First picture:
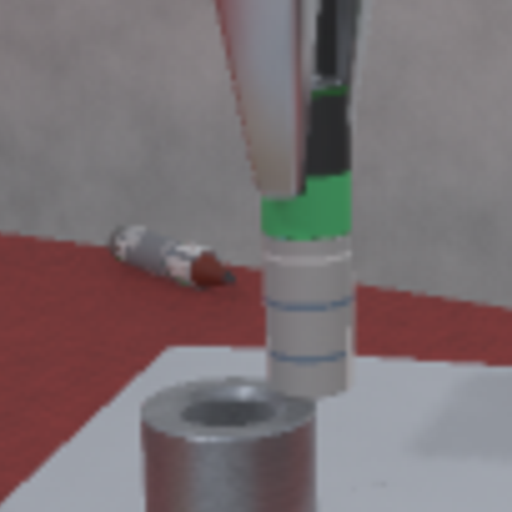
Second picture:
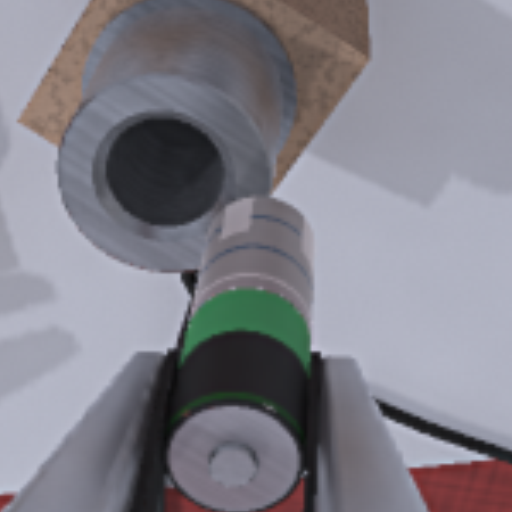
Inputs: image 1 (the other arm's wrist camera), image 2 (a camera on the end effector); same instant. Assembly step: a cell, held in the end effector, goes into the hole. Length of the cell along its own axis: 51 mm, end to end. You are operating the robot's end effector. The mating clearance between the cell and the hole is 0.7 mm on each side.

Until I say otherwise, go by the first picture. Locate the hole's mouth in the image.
[228, 405]
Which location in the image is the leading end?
[310, 385]
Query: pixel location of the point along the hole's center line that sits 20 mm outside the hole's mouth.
[224, 284]
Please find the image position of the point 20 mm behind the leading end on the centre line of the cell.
[308, 267]
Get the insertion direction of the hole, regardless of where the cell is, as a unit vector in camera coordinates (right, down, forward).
[0.01, 0.93, 0.37]
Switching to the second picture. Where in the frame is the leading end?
[260, 244]
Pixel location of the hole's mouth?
[163, 177]
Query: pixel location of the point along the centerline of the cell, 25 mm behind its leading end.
[249, 338]
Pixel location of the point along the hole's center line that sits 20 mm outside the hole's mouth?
[142, 247]
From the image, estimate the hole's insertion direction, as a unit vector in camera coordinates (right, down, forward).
[0.10, -0.29, 0.95]
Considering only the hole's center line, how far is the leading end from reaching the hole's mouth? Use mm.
0 mm
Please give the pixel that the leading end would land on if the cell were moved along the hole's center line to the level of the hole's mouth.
[260, 243]
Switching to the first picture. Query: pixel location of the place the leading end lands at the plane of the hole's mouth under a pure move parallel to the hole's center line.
[310, 387]
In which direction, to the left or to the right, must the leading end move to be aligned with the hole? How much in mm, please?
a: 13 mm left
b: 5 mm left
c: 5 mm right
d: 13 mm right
a
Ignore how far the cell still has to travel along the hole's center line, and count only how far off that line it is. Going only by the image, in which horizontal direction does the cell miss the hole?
Rightward
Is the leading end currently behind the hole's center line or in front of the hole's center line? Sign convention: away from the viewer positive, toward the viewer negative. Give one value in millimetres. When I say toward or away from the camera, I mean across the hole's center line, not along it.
8
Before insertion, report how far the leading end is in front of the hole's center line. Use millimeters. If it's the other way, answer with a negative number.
-8
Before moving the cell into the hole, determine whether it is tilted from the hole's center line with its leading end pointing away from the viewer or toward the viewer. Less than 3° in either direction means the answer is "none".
none
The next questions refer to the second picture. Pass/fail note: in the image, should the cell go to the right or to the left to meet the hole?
To the left
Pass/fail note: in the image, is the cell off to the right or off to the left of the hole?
Off to the right
